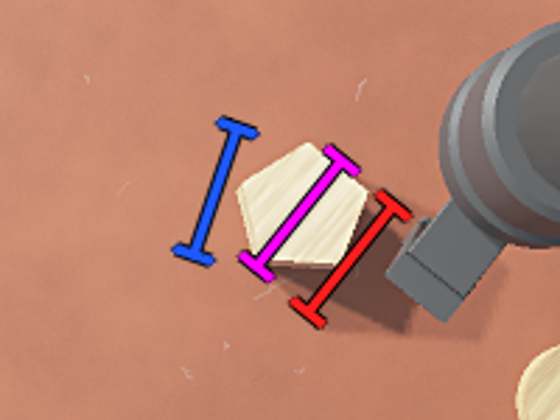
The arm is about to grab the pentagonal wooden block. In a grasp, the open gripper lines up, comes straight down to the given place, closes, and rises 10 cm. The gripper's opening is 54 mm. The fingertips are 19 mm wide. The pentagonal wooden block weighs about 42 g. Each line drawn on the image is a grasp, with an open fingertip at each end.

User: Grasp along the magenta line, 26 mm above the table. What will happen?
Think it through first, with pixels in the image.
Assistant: Open fingertips: (256, 266) and (341, 160)
Way in: clear.
The fingers overlap it by 18 mm from their tips.
Width at the pads: 46 mm
Once gripped, the pads press on it head-on.
Weight: about 42 g
Center of mass: (299, 211), 2 mm horizontally from the middle of where it's gripped
The pads can hold that.
Answer: It's held firmly, and lifts cleanly.
